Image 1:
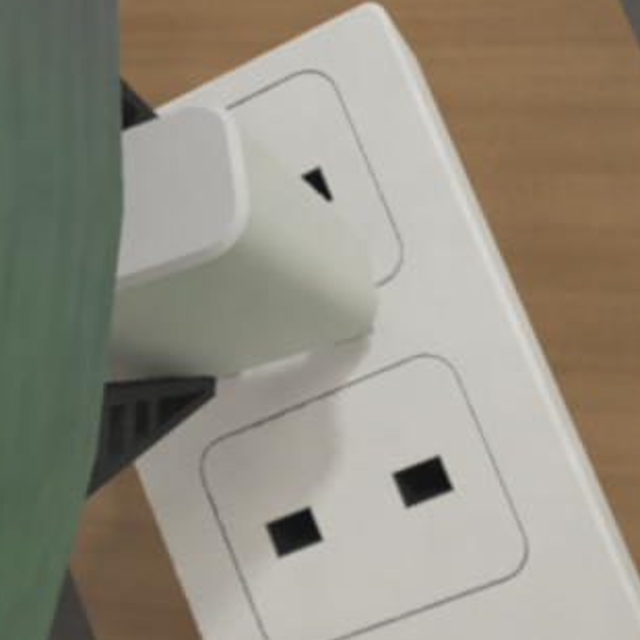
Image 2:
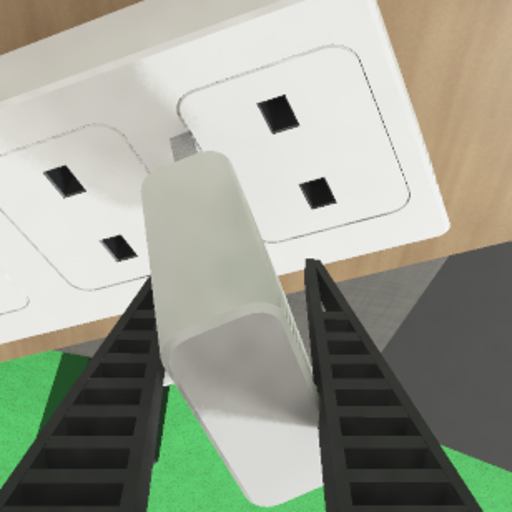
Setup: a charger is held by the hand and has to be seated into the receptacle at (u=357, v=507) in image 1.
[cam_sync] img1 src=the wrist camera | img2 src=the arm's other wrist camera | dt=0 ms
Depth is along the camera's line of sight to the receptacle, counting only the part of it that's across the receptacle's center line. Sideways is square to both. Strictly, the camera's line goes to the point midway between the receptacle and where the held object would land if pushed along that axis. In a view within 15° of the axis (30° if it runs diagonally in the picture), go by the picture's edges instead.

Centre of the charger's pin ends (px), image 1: [288, 347]
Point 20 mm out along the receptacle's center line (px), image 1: [314, 551]
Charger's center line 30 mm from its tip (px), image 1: [172, 297]
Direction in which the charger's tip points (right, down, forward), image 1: [0.28, 0.27, 0.92]
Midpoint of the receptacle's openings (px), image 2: [92, 216]
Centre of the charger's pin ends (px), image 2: [202, 186]
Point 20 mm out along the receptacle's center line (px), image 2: [66, 295]
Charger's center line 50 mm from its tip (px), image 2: [262, 408]
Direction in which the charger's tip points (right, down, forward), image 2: [-0.24, -0.47, 0.85]
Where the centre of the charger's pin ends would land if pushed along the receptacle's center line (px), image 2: [203, 183]
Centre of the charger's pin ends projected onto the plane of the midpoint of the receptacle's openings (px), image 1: [290, 346]
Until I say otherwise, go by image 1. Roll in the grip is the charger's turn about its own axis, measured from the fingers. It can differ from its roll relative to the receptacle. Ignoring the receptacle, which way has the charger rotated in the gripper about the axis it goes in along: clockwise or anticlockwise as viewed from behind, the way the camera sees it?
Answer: anticlockwise
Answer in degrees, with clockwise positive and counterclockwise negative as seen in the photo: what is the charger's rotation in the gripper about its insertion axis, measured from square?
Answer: -18°
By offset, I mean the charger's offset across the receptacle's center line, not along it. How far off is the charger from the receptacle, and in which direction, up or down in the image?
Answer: 26.5 mm up
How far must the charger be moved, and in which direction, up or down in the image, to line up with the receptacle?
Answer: 26.5 mm down
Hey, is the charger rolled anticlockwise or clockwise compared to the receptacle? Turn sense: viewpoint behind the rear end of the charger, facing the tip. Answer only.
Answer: Clockwise
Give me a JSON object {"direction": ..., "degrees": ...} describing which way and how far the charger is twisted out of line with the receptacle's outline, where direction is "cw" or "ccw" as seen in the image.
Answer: {"direction": "cw", "degrees": 7}
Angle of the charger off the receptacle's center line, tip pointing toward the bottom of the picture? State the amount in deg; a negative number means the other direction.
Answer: 16
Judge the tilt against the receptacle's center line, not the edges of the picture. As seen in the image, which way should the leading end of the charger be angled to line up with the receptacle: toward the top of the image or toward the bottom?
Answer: top
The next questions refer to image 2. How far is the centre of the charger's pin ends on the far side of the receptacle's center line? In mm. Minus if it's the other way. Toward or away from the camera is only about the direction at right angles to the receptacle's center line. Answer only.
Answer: -16.7
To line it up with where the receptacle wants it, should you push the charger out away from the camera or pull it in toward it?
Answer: Push out
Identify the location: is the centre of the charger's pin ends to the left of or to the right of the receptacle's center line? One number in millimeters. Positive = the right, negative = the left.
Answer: 20.6
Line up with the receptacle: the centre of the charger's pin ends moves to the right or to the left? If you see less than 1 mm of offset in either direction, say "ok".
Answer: Left
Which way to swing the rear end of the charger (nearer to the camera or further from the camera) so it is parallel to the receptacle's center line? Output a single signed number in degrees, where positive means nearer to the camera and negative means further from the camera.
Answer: -10
